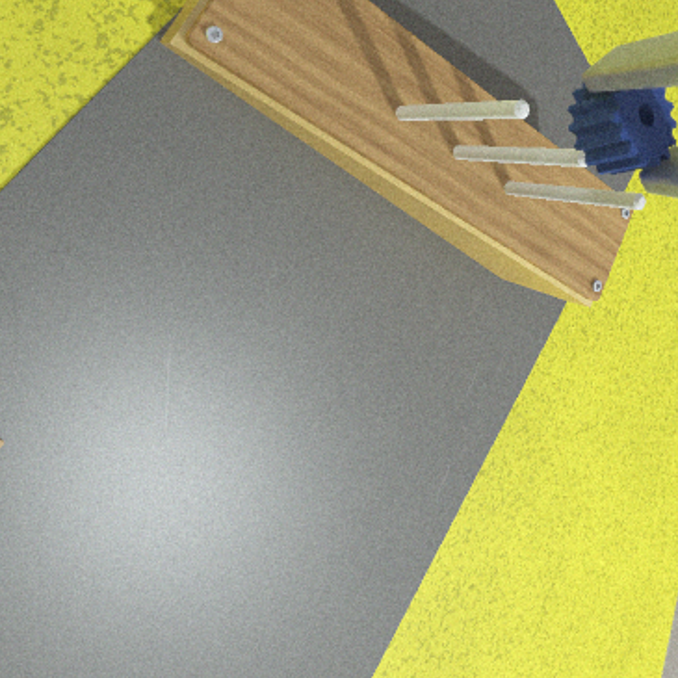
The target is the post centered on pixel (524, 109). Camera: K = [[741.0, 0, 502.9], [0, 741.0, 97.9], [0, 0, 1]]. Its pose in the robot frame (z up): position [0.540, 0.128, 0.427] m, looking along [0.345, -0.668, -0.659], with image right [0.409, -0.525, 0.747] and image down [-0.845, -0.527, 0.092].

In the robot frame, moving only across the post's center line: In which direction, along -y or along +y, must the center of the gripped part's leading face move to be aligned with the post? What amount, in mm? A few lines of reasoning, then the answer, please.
Move toward the bottom of the picture ≈ -5.0 mm, along [-0.85, -0.52, 0.12]
Move to the far side ≈ -8.1 mm, along [0.53, -0.82, 0.20]
y: -5.0 × -0.52 + -8.1 × -0.82 = 9.2 mm
=> 9.2 mm +y
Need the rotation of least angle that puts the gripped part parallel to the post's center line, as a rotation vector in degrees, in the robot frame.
[1, -12, 3]
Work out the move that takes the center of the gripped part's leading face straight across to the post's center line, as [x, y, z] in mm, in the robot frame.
[-0.1, 9.2, -2.2]
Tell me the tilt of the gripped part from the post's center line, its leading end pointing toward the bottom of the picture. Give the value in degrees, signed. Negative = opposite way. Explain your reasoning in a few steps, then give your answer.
Leading end at [600, 127]
10 mm back along its center line: [632, 119]
If it were straight, that would be at [630, 127]
The difference has a component of 8.0 px toward the top of the picture
At about 4.19 px/mm, that's 8.0 / 4.19 = 1.9 mm
Its back end leans asin(1.9 / 10) = 11° that way, so its leading end points toward the bottom of the picture
=> 11
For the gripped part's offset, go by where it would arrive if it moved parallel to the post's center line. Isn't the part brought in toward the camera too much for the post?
No
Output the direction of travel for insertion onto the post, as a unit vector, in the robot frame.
[0.00, -0.23, -0.97]
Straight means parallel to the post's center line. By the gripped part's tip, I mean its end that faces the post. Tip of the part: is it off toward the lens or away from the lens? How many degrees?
Toward the lens, 6°
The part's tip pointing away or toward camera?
toward
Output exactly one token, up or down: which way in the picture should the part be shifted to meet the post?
up
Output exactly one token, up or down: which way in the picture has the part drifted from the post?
down
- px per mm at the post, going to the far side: 2.9
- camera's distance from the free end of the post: 19.6 cm
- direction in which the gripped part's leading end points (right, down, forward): [-0.67, 0.22, 0.71]
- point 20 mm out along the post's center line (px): [576, 107]
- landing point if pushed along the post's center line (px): [548, 127]
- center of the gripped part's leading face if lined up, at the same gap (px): [576, 107]
